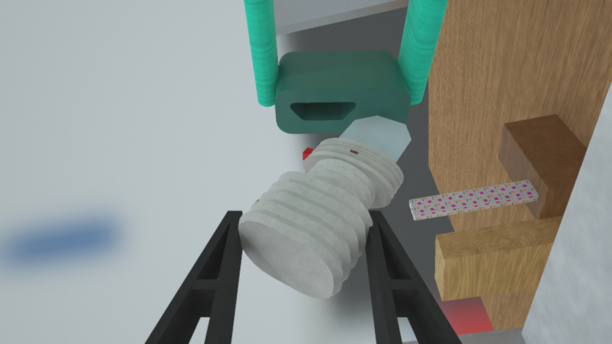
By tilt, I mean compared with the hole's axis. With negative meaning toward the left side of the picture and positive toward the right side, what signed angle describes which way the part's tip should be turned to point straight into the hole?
-31°
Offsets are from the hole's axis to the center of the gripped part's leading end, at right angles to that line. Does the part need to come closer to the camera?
Yes.
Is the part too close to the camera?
No.
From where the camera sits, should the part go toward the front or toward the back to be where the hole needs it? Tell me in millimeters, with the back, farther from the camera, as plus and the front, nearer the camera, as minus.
-7 mm
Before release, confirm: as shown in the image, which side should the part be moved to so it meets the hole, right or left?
Left
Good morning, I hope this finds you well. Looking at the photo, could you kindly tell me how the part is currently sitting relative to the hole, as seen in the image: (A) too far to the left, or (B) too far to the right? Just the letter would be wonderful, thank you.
B
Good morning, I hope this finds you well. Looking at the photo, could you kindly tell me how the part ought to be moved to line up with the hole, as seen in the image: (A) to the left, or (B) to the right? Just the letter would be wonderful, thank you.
A
